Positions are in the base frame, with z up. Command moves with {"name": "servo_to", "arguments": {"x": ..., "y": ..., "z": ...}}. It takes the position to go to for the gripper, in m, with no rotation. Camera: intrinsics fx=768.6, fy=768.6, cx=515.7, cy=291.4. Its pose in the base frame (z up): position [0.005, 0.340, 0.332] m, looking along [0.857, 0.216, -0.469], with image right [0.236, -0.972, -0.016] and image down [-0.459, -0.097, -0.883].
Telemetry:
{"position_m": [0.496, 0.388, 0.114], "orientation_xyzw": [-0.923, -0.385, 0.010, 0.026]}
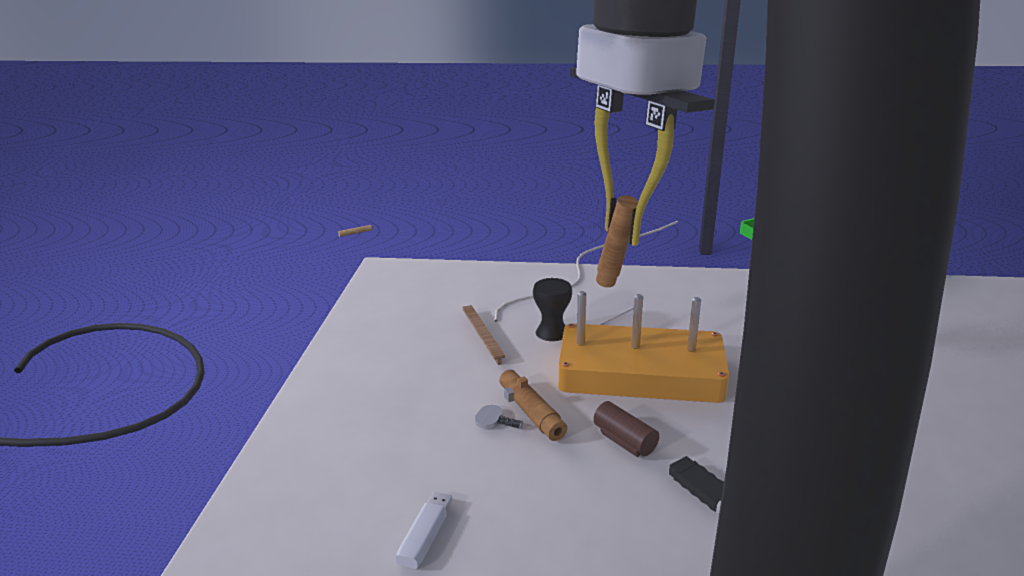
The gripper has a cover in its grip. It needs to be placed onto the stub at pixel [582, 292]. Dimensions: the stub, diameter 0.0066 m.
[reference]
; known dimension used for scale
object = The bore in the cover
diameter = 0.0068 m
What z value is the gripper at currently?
0.114
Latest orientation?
[-0.923, -0.385, 0.010, 0.026]
